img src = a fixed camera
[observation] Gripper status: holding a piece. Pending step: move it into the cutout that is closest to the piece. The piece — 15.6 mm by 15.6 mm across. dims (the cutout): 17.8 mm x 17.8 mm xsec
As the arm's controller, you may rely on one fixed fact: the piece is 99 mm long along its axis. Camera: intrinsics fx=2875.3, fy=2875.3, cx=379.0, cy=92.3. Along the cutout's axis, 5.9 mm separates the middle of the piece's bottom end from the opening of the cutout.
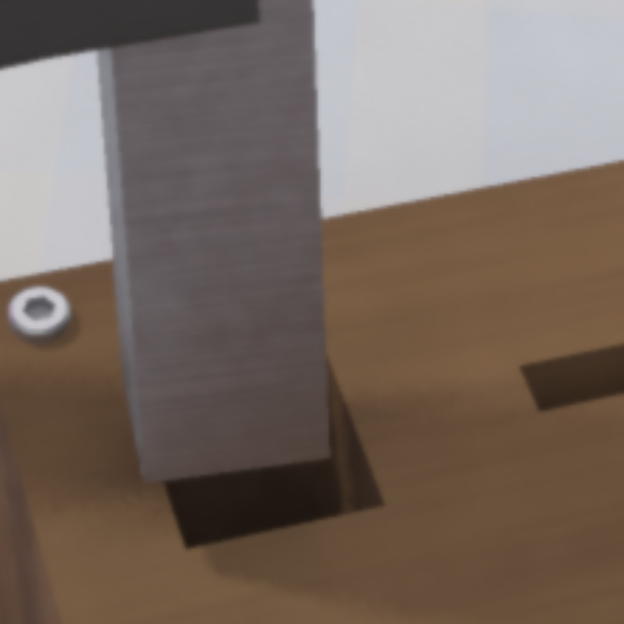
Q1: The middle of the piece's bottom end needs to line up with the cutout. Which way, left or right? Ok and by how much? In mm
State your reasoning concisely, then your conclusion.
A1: Lower end at [223, 415], cutout at [257, 446]
Gap along the axis ≈ 5.9 mm
Pushed straight in, it lands at [221, 456]
Its miss has a component of 35.0 px left
Scale that way ≈ 11.5 px/mm
Offset = 35.0 / 11.5 = 3.0 mm
Answer: 3.0 mm right

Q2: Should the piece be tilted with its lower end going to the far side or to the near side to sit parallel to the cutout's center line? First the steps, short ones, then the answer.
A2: If it were straight, the piece would be seen about 38° from end-on
It's seen about 53° from end-on
Its back end leans 53 - 38 = 15° to the far side, so its lower end points to the near side
Answer: Far side

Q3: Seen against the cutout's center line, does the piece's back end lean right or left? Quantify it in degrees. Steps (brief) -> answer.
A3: Lower end at [223, 415]
30 mm back along its center line: [206, 113]
If it were straight, that would be at [234, 177]
The difference has a component of 32.6 px left
At about 12.67 px/mm, that's 32.6 / 12.67 = 2.6 mm
Its back end leans asin(2.6 / 30) = 5° that way, so its lower end points right
Answer: 5° left

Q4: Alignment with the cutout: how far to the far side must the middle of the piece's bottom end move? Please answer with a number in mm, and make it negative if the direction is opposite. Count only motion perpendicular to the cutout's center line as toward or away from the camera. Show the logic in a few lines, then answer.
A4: Lower end at [223, 415], cutout at [257, 446]
Gap along the axis ≈ 5.9 mm
Pushed straight in, it lands at [221, 456]
Its miss has a component of 11.8 px to the near side
Scale that way ≈ 9.22 px/mm
Offset = 11.8 / 9.22 = 1.3 mm
Answer: 1.3

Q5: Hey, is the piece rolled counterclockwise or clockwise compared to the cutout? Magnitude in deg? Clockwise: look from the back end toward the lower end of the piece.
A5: 7° clockwise

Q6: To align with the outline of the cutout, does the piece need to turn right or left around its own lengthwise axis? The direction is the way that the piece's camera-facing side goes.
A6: Right
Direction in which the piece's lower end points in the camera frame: [0.02, 0.86, 0.51]
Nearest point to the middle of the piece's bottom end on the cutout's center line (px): [259, 405]
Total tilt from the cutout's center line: 16°
